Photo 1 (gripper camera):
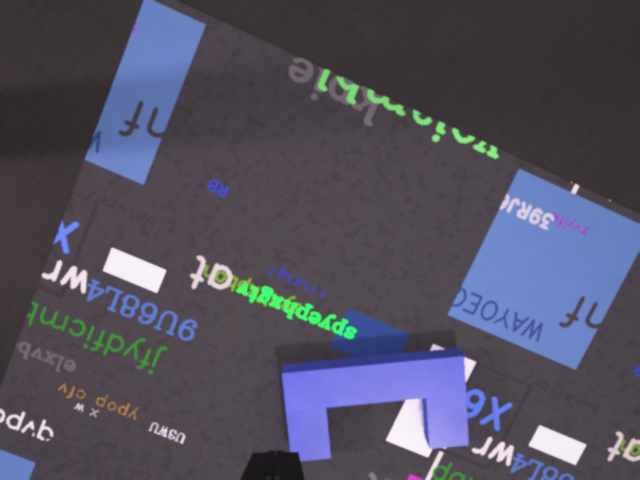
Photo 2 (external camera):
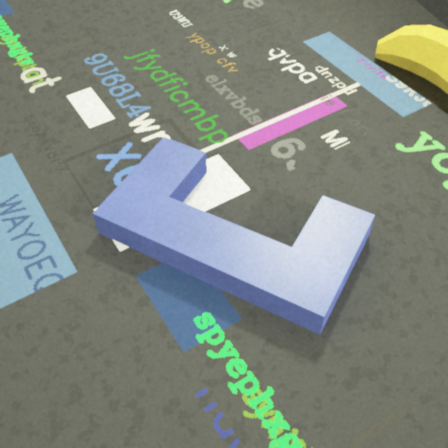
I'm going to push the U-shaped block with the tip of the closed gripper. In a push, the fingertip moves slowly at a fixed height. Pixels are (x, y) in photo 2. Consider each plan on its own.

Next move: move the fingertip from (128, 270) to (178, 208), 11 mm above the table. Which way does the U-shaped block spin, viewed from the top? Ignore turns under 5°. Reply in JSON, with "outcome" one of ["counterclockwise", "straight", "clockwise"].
{"outcome": "clockwise"}

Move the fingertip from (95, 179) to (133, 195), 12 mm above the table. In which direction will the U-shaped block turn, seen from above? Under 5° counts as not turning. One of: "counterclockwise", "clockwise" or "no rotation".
no rotation

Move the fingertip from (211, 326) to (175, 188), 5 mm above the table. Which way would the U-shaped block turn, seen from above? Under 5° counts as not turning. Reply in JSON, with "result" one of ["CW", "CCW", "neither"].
{"result": "CW"}

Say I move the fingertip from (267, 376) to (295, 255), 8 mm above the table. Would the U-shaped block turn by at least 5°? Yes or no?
Yes

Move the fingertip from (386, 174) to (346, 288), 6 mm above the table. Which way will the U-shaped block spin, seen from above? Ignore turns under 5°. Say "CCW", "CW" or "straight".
CW

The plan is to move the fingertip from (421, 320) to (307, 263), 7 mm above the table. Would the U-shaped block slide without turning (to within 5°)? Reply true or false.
true

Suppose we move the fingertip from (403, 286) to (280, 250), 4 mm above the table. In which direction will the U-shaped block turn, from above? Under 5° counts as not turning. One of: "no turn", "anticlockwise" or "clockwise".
no turn

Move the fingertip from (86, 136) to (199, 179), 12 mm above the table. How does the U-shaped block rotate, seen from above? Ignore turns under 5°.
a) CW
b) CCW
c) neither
a

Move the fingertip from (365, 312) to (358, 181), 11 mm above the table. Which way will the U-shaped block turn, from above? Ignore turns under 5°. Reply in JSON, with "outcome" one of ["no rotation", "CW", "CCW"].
{"outcome": "CCW"}

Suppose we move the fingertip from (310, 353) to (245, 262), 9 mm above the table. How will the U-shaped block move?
It slides, and turns counterclockwise by about 10° (seen from above).
